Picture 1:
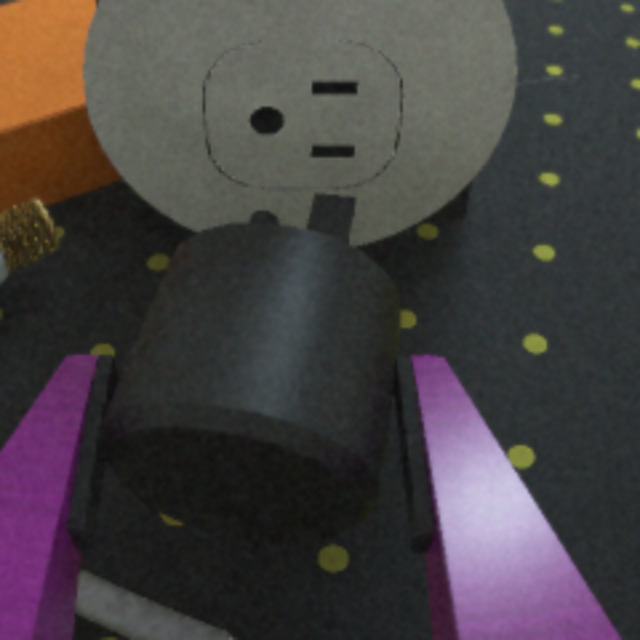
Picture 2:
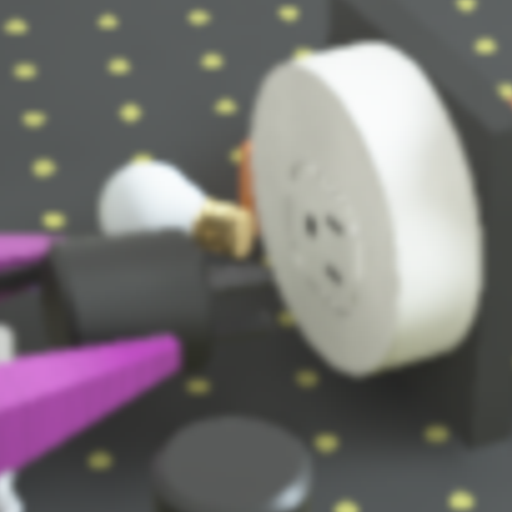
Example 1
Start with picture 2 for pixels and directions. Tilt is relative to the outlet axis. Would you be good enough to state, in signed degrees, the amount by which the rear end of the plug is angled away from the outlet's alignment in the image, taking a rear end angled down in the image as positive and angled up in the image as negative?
-6°
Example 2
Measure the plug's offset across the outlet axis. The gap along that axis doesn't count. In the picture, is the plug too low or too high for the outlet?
It's too low in the picture.
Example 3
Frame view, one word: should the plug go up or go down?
up
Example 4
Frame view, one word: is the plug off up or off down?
down
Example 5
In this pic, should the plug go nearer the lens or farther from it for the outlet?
Nearer
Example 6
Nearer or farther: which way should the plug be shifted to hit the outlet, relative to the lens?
Nearer
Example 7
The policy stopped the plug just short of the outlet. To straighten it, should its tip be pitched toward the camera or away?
Its tip should be pitched away from the camera.
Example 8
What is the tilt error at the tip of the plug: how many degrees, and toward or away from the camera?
9° toward the camera
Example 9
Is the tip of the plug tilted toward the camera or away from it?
toward
